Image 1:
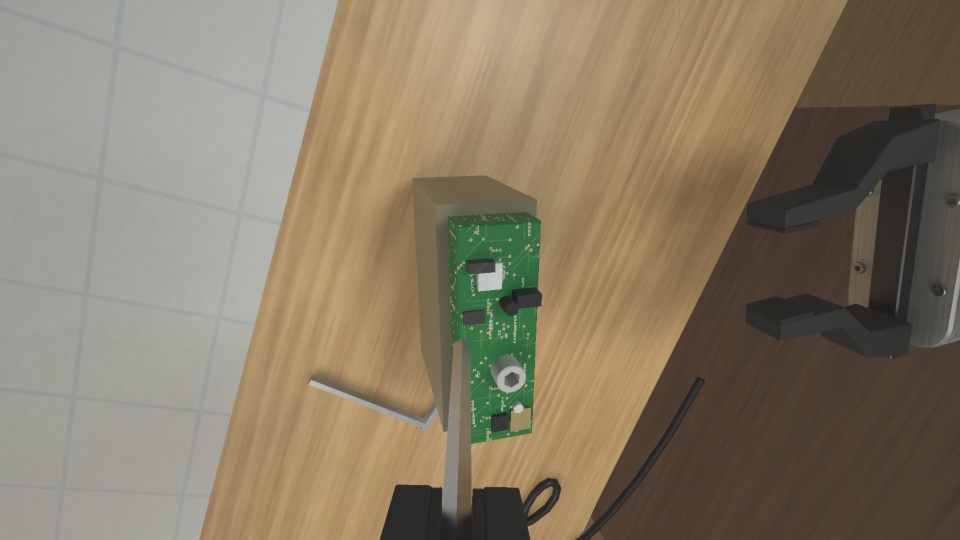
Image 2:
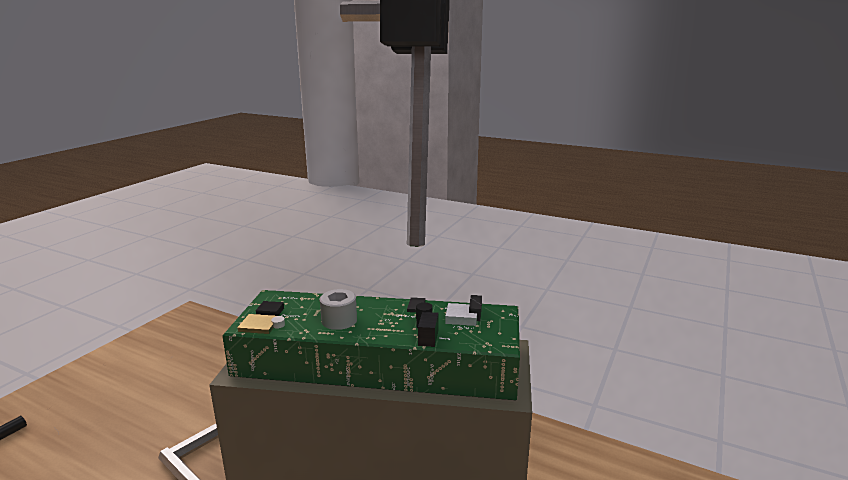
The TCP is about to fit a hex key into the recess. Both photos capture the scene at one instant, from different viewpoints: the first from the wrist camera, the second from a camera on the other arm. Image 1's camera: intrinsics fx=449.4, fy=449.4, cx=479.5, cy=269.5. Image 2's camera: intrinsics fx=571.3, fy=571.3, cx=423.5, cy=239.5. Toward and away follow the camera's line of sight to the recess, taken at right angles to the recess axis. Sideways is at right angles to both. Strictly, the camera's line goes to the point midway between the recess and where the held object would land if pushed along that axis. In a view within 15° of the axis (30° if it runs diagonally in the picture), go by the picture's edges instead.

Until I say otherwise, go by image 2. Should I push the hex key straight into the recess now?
No. Swing the hex key's tail end 3° to the left and 13° toward the viewer, pivoting on its tip. Turn it 3° anticlockwise, as seen from its tail end. Move the hex key 2.61 cm to the left and 1.52 cm toward the viewer. Then slide it straight in.
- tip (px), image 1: x=462, y=347
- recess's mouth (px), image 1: x=511, y=379
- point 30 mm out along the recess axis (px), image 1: x=542, y=432
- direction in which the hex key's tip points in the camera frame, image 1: [-0.02, -0.33, 0.95]
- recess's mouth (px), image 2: x=337, y=296
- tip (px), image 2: x=415, y=245
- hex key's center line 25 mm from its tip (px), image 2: x=417, y=171
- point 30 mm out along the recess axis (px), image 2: x=331, y=207
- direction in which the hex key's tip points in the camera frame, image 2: [-0.03, 0.99, 0.16]
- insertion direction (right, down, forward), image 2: [0.00, 0.93, 0.38]
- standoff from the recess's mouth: 1.02 cm
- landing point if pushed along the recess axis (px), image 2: x=416, y=272
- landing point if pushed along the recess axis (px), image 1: x=455, y=333
